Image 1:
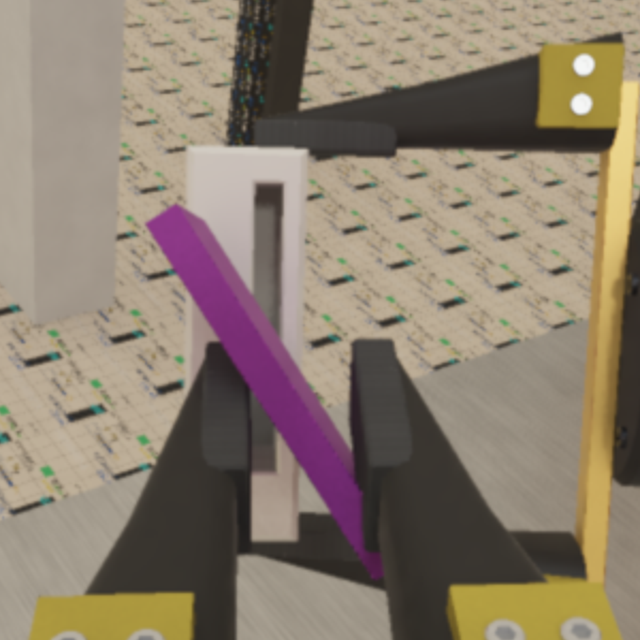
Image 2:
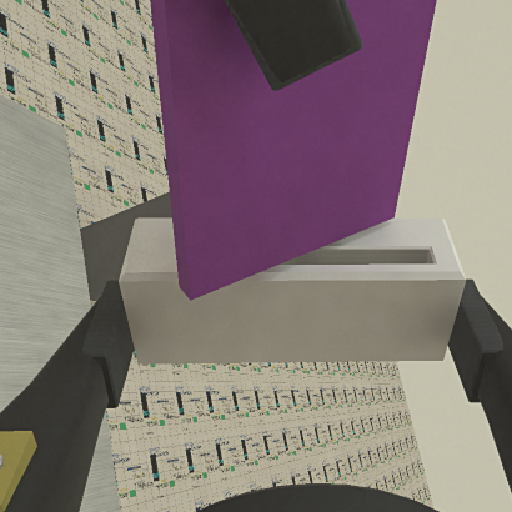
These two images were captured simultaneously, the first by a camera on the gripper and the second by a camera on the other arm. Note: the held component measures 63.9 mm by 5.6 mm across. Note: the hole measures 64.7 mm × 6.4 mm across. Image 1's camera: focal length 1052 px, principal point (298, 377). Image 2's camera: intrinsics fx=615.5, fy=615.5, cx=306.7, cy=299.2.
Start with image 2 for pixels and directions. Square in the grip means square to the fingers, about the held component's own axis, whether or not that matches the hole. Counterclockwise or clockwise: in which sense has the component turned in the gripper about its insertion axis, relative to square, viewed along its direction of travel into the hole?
Counterclockwise
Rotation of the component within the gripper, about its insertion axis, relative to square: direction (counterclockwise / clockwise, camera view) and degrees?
counterclockwise, 31.4°
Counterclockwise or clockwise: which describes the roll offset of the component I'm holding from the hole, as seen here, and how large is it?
Counterclockwise, 33.7°.
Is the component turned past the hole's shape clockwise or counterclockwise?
counterclockwise
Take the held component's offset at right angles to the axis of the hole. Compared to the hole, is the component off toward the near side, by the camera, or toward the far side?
Toward the near side, 1.8 mm.
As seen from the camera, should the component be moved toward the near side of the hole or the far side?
far
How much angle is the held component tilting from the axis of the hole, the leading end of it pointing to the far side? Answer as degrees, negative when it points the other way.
-0.8
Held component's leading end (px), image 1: (273, 350)
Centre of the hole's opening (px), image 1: (266, 331)
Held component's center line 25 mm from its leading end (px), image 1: (274, 362)
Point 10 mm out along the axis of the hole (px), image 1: (266, 335)
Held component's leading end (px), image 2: (295, 250)
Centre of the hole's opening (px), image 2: (310, 255)
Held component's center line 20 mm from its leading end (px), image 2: (300, 183)
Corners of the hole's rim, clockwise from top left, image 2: (188, 247), (429, 247), (434, 262), (185, 263)
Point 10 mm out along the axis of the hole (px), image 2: (312, 224)
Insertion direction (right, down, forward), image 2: [-0.03, 0.73, 0.69]
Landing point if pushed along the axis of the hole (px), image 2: (295, 258)
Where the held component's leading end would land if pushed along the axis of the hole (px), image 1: (272, 349)
